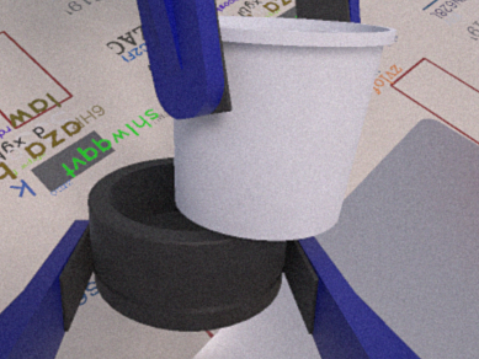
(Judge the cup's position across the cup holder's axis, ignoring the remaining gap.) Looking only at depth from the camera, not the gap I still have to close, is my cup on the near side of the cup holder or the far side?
It's on the near side.
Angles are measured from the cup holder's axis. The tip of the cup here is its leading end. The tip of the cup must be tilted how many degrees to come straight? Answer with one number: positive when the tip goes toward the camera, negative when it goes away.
-2.5°
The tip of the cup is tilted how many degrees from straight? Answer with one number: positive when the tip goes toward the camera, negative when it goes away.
+2.5°
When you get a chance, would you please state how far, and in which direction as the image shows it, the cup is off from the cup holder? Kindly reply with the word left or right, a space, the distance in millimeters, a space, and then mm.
right 16 mm
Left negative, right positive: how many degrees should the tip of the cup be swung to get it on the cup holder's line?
1.8°
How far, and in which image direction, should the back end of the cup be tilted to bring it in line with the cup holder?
1.8° to the left
